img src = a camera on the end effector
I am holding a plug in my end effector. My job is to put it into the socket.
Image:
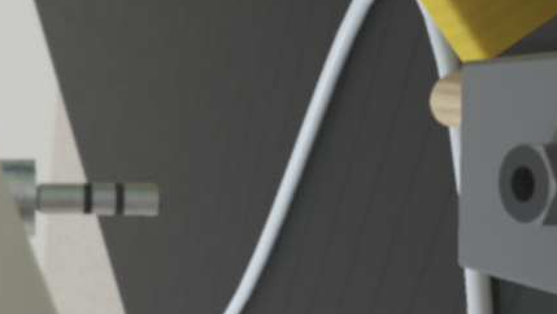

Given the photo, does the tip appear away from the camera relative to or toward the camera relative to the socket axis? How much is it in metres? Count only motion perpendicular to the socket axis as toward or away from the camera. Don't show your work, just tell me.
Toward, 0.0003 m

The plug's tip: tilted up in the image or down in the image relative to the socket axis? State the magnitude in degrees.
Down, 1 degree

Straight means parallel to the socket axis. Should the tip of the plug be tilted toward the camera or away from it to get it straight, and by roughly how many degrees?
Away from the camera, 6°

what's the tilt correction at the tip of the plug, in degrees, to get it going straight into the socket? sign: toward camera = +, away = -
-6°

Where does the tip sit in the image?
[161, 199]

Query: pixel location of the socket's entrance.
[523, 183]

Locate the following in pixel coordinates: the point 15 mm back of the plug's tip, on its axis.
[26, 198]

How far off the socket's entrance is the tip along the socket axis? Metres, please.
0.0413 m

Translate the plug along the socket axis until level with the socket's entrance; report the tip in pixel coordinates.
[525, 194]

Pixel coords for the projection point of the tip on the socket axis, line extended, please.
[160, 188]
